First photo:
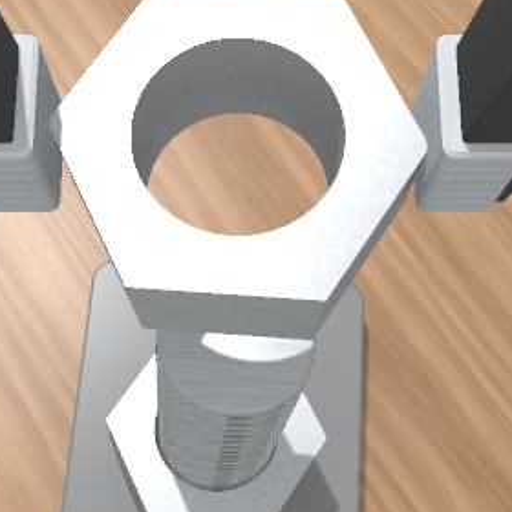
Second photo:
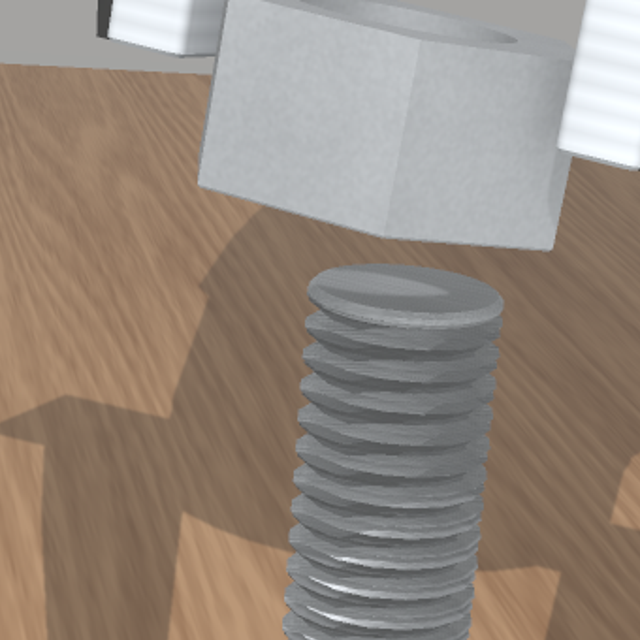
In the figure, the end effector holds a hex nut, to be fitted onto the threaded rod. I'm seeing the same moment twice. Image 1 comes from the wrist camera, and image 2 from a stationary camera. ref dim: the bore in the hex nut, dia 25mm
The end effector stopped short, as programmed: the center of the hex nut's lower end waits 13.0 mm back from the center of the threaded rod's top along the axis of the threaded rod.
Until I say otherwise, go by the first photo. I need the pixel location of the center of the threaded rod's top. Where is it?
(237, 335)
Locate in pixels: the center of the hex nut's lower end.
(237, 197)
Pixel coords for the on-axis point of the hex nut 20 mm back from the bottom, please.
(237, 135)
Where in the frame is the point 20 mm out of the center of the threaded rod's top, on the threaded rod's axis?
(248, 284)
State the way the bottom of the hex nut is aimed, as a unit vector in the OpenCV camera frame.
[0.00, 0.26, 0.96]
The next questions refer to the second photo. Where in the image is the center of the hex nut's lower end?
(370, 202)
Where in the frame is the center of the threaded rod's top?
(407, 287)
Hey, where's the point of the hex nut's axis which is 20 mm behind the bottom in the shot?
(404, 21)
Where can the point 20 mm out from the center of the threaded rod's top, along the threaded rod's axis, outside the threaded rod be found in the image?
(422, 119)
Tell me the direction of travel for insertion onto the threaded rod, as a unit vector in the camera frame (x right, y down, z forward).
[-0.10, 0.93, 0.35]
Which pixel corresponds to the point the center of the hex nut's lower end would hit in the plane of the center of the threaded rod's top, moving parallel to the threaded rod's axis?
(361, 316)
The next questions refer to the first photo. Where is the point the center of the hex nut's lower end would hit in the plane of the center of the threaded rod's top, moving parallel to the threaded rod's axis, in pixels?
(231, 236)
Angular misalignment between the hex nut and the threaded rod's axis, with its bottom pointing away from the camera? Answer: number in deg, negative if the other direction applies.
6.3
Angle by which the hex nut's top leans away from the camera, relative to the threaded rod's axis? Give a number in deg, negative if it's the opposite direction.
-6.3
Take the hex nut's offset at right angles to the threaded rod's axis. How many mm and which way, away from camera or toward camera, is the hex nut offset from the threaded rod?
15.1 mm away from the camera.
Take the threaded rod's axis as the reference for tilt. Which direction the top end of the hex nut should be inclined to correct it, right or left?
It should be inclined to the right.
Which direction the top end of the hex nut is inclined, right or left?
It is inclined to the left.
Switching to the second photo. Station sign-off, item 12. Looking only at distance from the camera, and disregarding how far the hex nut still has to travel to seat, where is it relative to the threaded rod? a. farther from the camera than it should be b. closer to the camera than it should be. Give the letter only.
b
